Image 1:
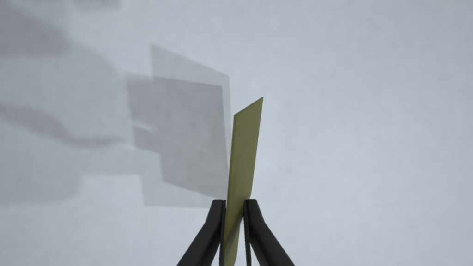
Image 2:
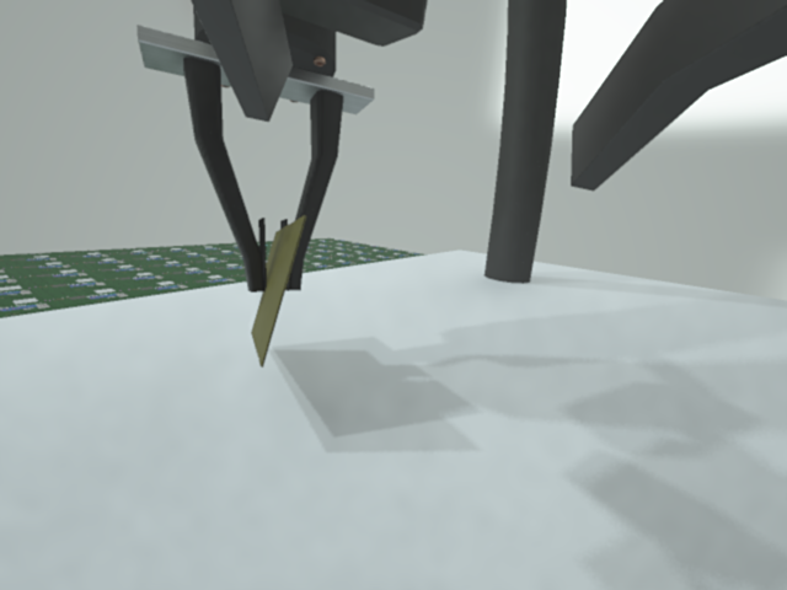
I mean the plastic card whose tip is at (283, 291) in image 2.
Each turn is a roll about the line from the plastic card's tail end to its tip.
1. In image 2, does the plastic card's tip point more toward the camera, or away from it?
Toward
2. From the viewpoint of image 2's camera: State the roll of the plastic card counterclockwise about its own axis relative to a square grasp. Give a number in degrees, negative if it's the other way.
-17
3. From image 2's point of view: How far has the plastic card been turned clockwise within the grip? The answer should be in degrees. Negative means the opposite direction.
+17
